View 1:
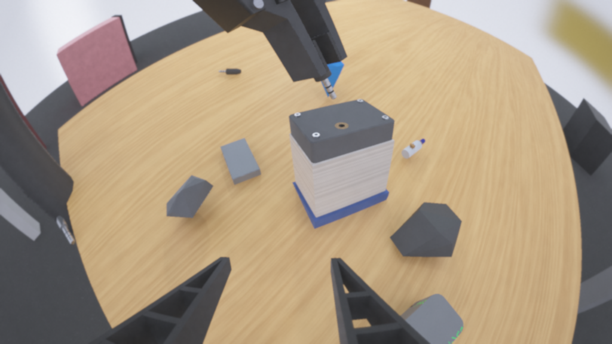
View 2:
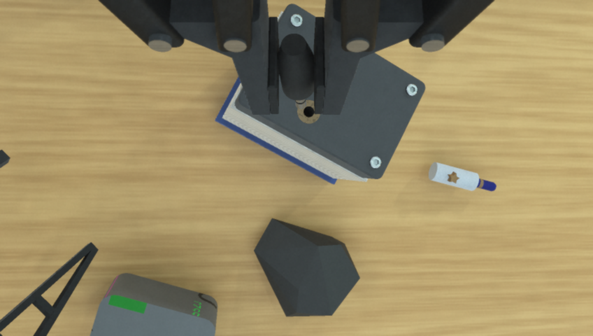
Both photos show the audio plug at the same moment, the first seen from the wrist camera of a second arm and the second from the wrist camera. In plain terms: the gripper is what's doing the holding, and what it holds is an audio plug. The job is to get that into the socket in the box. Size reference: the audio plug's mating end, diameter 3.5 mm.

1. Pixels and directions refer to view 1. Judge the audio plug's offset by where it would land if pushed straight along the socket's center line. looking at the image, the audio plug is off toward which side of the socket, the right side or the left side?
the left side

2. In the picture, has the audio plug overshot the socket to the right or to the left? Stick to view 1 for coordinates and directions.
It has overshot to the left.

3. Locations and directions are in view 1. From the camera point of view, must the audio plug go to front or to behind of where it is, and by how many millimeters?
To behind, 6.5 mm

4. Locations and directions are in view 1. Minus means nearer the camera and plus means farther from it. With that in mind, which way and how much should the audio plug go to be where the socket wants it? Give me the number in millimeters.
+6.5 mm

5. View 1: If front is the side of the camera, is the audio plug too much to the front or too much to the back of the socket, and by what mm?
Too much to the front, 6.5 mm.

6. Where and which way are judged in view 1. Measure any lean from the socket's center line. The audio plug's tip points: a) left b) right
b

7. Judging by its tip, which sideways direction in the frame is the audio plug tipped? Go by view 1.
Right

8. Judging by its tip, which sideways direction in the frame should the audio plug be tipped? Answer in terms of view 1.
Left
